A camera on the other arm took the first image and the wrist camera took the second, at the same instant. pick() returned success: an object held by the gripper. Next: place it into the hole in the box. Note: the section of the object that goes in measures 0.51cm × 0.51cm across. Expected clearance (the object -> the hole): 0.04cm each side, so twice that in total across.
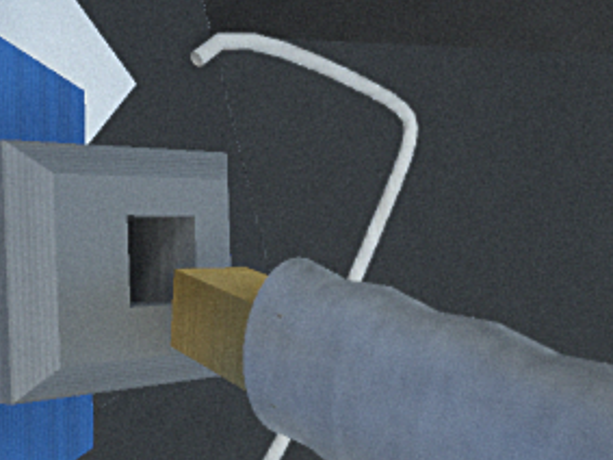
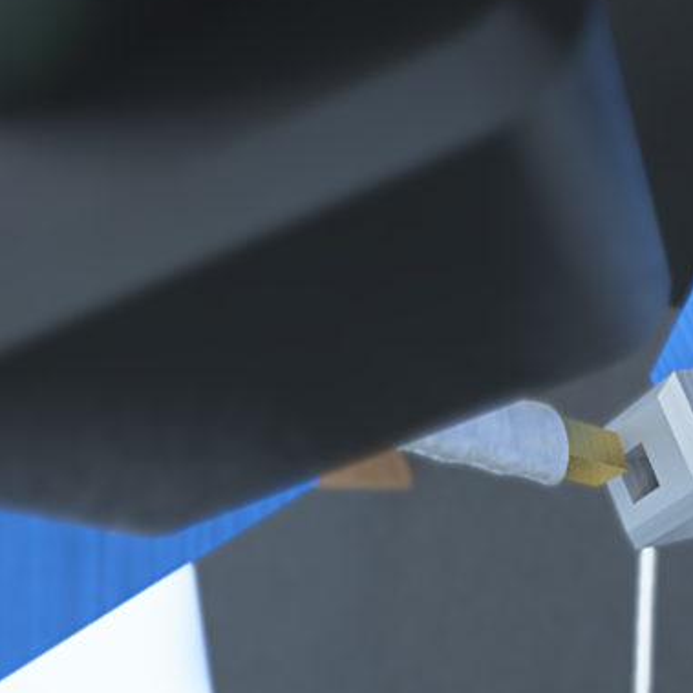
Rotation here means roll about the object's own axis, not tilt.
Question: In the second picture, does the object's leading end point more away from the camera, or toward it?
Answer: away
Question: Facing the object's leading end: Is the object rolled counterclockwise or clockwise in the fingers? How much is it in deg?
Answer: clockwise, 30 degrees
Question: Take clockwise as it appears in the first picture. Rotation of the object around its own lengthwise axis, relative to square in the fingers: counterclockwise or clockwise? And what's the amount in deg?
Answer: counterclockwise, 30 degrees
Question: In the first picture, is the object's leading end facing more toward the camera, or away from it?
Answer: away
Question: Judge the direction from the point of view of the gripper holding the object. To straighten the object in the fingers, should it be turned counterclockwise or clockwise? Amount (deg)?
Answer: clockwise, 30 degrees
